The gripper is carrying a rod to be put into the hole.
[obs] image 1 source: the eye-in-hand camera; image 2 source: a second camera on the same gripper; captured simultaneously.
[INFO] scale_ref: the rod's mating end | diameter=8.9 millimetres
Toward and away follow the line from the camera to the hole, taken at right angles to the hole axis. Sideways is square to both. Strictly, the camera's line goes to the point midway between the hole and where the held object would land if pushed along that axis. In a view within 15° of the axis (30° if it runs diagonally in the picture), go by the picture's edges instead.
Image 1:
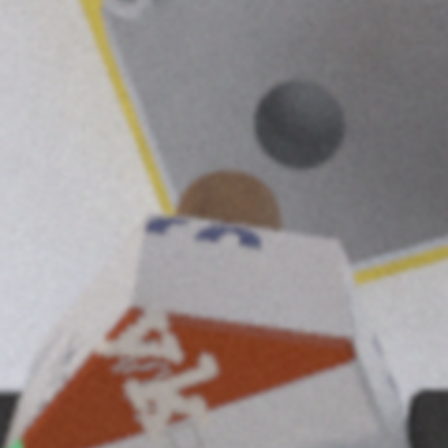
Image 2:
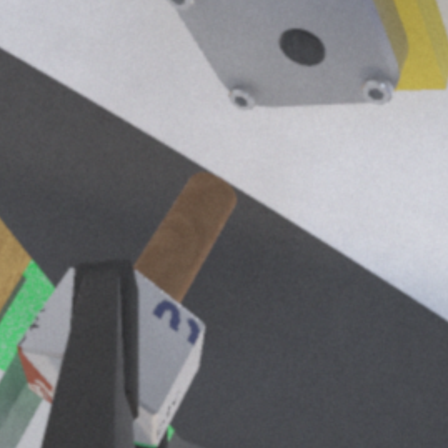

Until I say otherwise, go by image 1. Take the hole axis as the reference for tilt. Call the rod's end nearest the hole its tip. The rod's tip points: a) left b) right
a
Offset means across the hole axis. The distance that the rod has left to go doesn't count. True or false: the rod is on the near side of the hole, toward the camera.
True
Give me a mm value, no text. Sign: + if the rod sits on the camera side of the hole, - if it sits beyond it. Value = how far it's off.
2
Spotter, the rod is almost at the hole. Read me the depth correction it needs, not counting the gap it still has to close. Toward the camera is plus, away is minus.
-2 mm
